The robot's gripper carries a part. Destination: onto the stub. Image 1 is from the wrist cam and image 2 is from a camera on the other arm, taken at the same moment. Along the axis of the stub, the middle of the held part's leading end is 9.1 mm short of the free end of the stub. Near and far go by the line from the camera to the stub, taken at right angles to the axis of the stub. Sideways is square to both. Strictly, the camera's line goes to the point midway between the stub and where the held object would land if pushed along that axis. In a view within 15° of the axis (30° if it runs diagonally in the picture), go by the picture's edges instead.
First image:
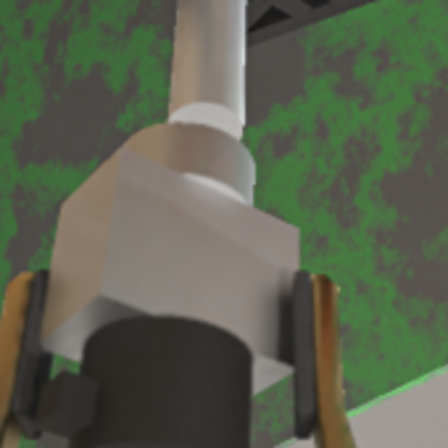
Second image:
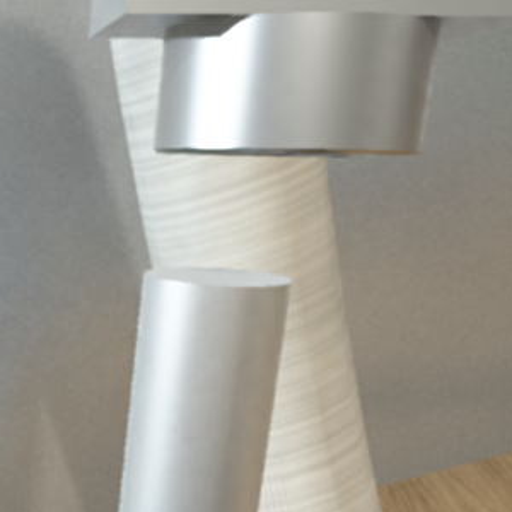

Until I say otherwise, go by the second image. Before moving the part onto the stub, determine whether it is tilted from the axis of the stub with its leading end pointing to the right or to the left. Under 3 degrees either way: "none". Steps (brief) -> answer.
Leading end at [281, 155]
10 mm back along its center line: [299, 8]
If it were straight, that would be at [301, 7]
The difference has a component of 1.6 px to the left
At about 15.29 px/mm, that's 1.6 / 15.29 = 0.1 mm
Its tail end leans asin(0.1 / 10) = 1° that way, so its leading end points to the right
=> none
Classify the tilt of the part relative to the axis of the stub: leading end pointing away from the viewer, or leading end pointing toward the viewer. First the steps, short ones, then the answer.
Leading end at [281, 155]
10 mm back along its center line: [299, 8]
If it were straight, that would be at [301, 7]
The difference has a component of 0.5 px away from the viewer
At about 1.31 px/mm, that's 0.5 / 1.31 = 0.4 mm
Its tail end leans asin(0.4 / 10) = 2° that way, so its leading end points toward the viewer
=> toward
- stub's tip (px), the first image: [205, 129]
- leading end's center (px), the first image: [187, 164]
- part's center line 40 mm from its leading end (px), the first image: [159, 446]
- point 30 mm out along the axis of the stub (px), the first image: [195, 307]
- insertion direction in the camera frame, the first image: [-0.01, -0.77, 0.63]
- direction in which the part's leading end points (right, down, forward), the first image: [0.02, -0.79, 0.61]
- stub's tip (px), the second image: [216, 276]
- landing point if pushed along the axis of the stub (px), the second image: [263, 279]
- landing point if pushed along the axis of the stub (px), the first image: [190, 115]
